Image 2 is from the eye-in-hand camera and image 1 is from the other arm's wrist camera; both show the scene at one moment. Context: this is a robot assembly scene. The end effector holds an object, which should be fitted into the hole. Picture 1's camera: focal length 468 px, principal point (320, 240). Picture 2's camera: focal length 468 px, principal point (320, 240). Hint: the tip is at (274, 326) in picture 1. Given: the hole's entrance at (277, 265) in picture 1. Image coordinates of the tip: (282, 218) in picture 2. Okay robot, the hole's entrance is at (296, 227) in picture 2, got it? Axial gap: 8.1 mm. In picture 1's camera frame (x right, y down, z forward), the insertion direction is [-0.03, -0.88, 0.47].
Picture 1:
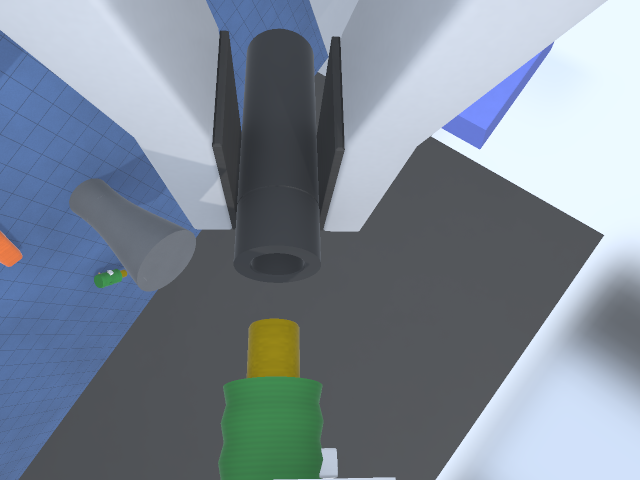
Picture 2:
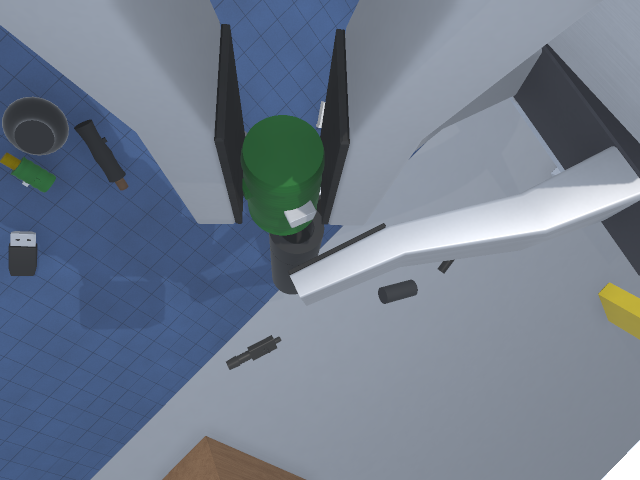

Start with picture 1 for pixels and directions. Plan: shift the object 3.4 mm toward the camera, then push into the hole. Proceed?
Yes. It's already straight, so go ahead.
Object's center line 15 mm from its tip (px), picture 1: (272, 439)
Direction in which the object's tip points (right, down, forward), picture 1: [-0.03, -0.88, 0.47]
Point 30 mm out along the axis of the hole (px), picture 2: (302, 165)
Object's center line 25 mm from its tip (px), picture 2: (283, 162)
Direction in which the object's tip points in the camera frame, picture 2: [-0.08, 0.32, 0.94]
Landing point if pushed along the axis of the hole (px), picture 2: (282, 231)
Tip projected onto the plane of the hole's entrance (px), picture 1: (275, 275)
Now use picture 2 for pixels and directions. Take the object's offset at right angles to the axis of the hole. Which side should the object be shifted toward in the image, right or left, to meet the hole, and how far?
Right, 3.1 mm
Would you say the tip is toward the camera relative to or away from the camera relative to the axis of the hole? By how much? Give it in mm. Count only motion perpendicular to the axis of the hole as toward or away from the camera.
Toward, 1.2 mm
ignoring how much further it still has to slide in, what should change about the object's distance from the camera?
make it farther
